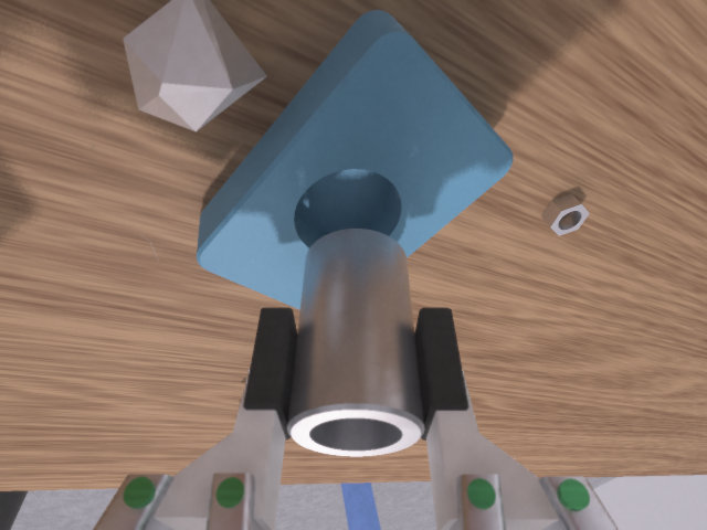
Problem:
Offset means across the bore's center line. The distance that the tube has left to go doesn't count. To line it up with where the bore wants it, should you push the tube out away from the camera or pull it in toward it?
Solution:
Pull in
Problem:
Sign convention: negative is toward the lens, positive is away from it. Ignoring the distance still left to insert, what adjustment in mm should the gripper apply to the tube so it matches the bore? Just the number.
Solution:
-10
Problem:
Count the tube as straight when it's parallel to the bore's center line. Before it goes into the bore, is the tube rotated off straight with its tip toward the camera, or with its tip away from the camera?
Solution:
It's rotated with its tip toward the camera.
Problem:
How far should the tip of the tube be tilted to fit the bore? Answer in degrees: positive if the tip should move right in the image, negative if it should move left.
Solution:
-12.4°
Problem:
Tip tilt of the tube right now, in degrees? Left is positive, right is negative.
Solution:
-12.4°
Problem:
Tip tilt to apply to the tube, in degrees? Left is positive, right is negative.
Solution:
+12.4°
